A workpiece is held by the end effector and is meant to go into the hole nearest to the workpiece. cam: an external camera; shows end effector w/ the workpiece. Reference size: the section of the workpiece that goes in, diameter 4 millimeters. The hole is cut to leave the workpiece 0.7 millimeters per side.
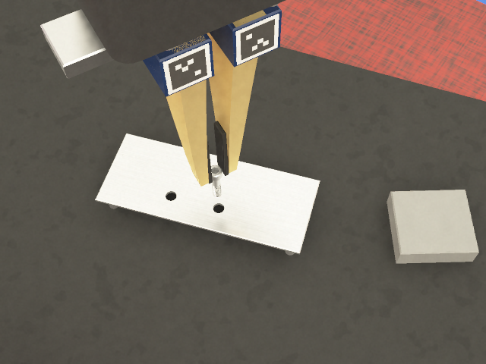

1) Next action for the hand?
It's lined up and straight, so slide it straight in.

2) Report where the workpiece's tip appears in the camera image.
[217, 194]

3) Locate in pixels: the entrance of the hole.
[218, 208]

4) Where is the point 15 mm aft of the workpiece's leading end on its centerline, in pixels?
[215, 177]

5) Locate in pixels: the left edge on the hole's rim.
[213, 208]

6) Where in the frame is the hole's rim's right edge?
[224, 207]

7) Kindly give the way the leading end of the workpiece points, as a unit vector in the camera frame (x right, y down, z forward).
[0.01, 0.50, 0.87]

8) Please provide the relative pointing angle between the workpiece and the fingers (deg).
0 degrees

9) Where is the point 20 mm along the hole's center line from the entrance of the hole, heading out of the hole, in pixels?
[216, 187]

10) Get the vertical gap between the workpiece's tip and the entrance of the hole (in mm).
14 mm

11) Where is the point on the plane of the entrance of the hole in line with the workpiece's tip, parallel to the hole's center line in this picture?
[218, 208]
